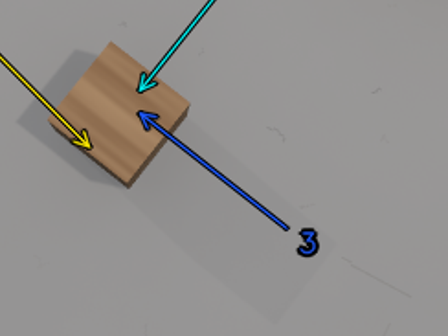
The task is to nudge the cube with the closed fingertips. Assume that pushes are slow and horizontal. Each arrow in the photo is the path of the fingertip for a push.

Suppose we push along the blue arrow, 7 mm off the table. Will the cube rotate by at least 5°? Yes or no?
Yes
